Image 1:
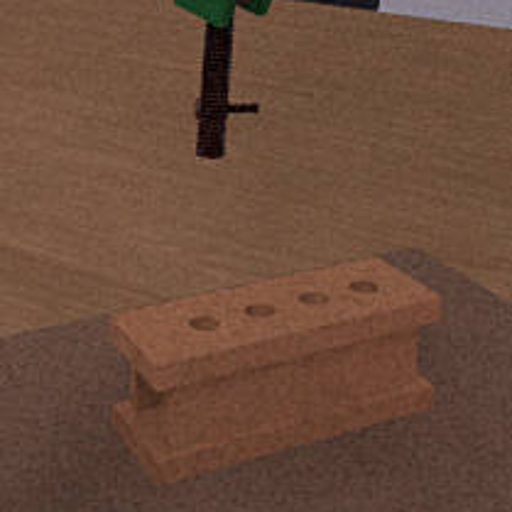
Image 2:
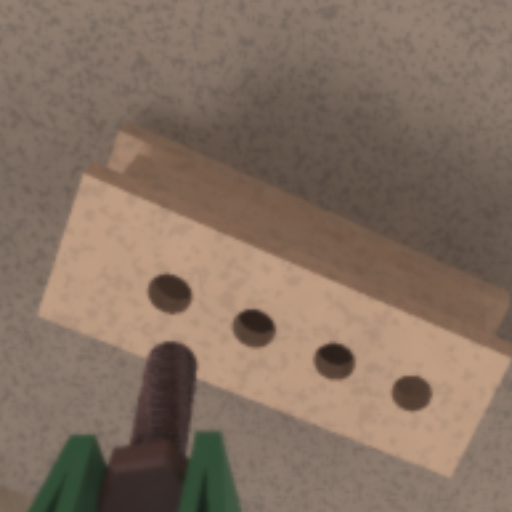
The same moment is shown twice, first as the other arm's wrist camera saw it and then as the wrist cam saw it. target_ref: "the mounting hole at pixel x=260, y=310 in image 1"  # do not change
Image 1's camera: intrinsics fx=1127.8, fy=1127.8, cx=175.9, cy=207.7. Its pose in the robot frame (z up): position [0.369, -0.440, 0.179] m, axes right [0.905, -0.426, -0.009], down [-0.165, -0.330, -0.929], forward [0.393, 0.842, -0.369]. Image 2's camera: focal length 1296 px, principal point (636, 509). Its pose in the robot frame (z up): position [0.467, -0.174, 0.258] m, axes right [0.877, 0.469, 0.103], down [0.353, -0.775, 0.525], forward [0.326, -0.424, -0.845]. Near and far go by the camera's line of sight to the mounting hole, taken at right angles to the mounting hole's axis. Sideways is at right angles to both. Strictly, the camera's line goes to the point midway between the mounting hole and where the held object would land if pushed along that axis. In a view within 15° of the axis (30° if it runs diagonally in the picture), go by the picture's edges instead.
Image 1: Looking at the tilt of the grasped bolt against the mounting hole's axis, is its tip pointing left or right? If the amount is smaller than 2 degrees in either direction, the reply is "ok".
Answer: left
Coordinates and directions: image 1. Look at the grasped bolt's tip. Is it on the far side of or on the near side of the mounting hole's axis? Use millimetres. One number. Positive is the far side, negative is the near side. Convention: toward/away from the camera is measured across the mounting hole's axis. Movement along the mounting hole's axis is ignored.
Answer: 2
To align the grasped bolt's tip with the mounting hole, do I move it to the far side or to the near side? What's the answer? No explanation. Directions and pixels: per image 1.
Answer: near side
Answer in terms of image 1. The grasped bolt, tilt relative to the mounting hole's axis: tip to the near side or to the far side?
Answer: near side
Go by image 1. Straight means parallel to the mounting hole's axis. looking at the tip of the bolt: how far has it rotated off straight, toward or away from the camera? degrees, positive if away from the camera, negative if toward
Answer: -6°
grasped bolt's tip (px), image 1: (209, 155)
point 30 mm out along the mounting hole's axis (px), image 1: (263, 171)
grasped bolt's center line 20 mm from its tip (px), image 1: (217, 53)
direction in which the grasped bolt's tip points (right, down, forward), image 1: [-0.06, 0.96, 0.27]
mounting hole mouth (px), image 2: (254, 328)
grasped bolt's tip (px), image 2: (172, 362)
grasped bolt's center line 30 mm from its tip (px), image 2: (152, 483)
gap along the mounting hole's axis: 32 mm
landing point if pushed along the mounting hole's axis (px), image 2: (217, 265)
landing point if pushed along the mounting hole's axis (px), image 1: (209, 304)
